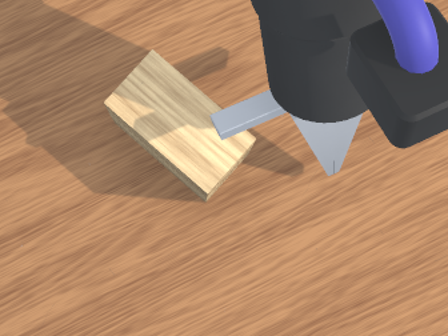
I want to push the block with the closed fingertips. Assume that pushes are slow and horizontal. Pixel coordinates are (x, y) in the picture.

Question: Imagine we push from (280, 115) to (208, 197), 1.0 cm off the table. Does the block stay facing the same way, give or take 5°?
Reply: No
